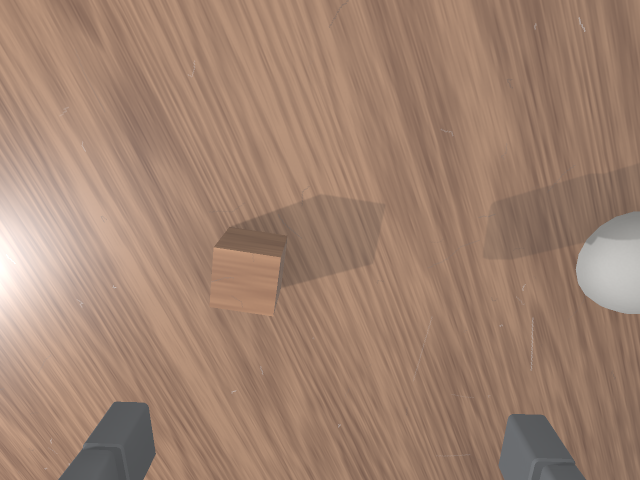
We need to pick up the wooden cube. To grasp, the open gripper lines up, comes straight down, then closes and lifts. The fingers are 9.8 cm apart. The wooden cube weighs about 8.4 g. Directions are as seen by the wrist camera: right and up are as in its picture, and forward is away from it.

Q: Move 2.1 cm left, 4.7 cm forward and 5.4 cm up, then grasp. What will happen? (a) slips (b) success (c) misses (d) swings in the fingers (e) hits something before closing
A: b
